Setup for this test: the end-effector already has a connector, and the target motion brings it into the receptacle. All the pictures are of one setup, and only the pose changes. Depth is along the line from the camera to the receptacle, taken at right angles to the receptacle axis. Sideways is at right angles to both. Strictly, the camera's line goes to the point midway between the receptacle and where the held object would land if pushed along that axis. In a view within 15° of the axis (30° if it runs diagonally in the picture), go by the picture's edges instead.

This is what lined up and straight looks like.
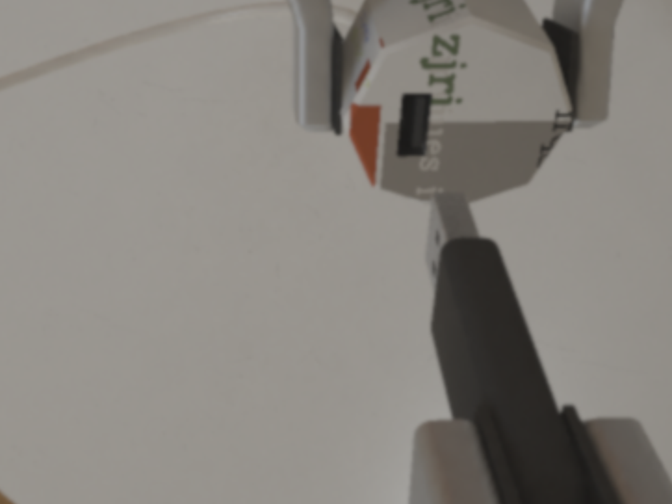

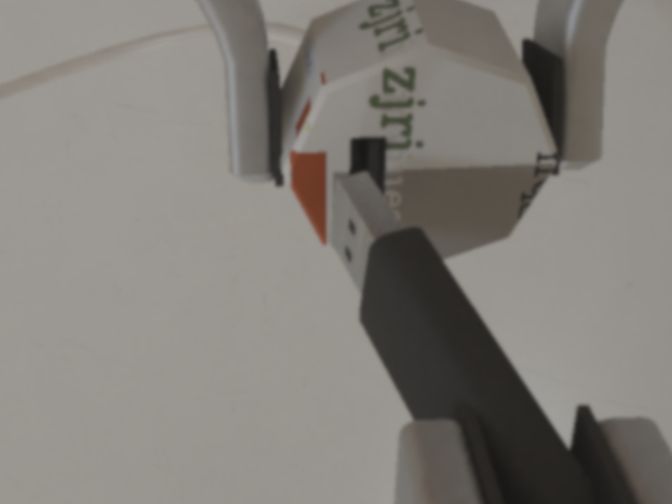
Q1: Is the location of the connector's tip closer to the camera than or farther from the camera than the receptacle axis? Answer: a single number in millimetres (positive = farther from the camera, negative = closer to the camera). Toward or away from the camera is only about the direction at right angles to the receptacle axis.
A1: 1

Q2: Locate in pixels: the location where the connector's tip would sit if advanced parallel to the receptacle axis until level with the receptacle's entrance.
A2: [344, 186]

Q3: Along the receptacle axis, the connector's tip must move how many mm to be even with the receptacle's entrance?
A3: 4 mm

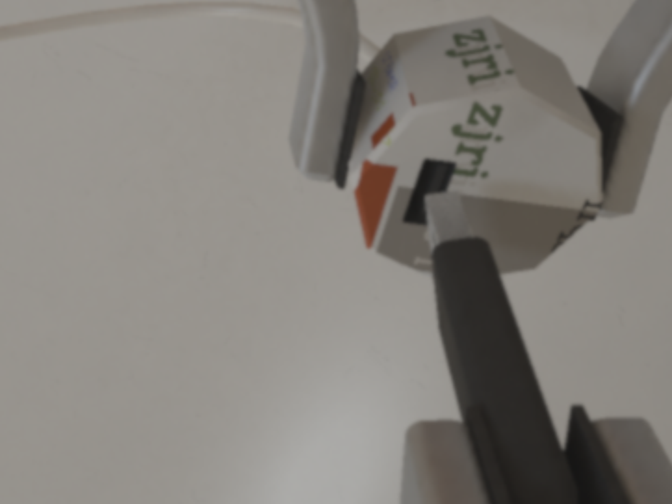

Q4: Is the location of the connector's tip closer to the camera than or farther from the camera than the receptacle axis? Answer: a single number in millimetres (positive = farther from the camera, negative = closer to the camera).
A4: 1

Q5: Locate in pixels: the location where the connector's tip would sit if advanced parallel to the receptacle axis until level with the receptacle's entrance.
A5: [437, 197]

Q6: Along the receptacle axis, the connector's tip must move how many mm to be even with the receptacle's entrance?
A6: 6 mm

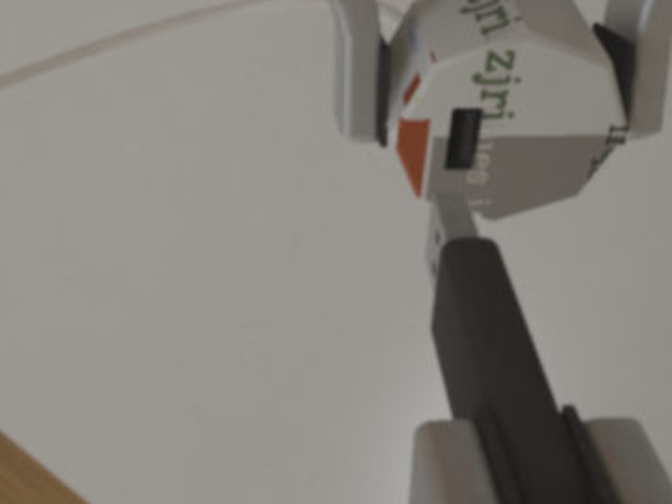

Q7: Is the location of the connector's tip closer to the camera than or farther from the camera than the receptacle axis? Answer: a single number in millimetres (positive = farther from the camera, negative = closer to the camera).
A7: -3

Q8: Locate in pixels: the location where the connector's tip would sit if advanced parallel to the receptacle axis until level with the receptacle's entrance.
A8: [419, 136]

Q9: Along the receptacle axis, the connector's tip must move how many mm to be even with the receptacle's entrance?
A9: 20 mm

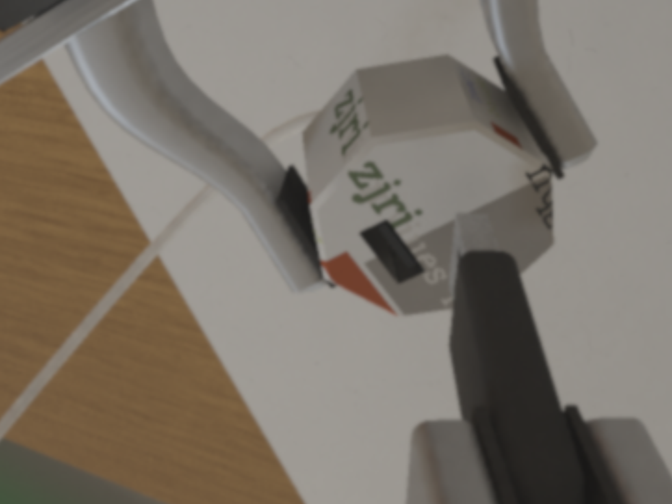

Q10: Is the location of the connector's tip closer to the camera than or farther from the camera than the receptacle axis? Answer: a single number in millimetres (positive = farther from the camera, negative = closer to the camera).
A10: -3

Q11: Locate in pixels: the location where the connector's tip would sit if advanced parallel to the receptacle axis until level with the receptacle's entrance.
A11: [458, 219]

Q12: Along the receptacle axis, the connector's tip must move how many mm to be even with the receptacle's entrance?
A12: 6 mm

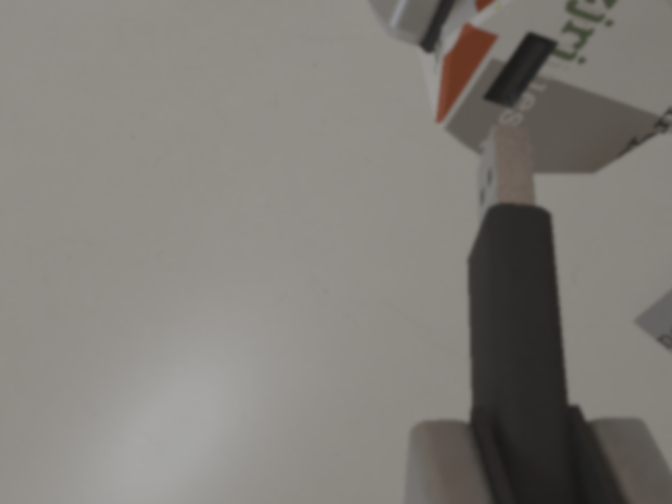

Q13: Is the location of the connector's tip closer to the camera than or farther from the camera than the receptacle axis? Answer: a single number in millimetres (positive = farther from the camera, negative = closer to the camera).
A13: 0

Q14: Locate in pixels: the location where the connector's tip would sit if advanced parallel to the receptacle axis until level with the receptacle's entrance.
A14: [482, 86]

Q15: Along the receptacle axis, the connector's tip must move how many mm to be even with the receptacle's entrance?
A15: 13 mm

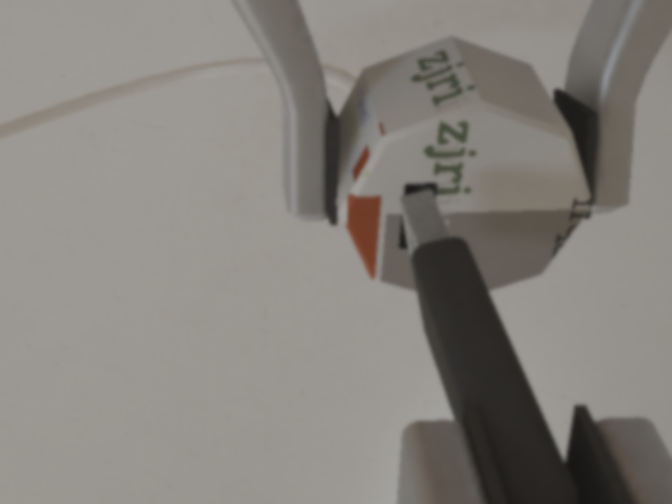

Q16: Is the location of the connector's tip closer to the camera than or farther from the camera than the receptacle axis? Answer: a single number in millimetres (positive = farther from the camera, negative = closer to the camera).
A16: -4

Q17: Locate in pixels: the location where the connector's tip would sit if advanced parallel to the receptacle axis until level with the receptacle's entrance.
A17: [411, 194]

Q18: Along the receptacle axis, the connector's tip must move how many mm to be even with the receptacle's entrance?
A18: 7 mm

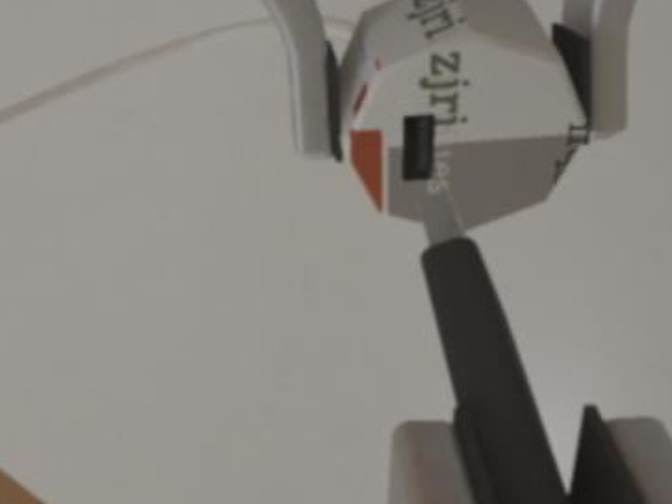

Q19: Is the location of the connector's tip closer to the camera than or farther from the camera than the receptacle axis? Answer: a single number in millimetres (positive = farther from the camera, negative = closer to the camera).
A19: 2

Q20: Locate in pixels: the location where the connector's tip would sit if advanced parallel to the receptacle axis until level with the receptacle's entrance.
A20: [424, 155]

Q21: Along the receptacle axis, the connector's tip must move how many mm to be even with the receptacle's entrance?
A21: 16 mm
